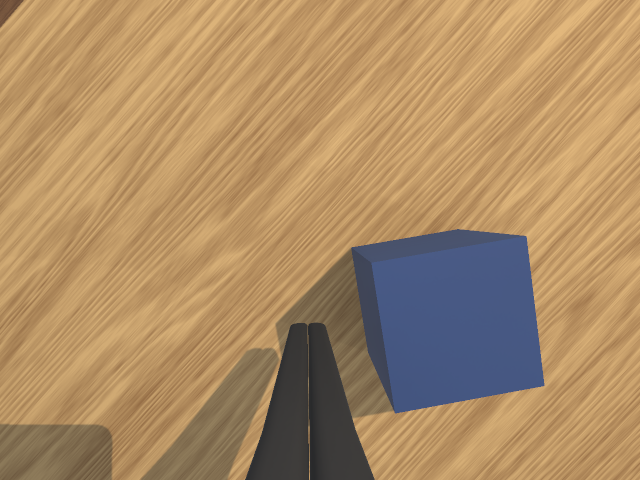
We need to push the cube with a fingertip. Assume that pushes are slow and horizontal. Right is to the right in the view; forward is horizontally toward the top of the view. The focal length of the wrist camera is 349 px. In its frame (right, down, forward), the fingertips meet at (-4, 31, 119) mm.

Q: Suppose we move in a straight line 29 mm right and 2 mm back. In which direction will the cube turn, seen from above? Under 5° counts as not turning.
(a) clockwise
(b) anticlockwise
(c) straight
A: b

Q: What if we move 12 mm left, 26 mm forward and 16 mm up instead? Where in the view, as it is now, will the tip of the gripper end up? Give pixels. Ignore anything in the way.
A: (266, 260)

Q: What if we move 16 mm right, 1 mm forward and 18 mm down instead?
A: (349, 311)
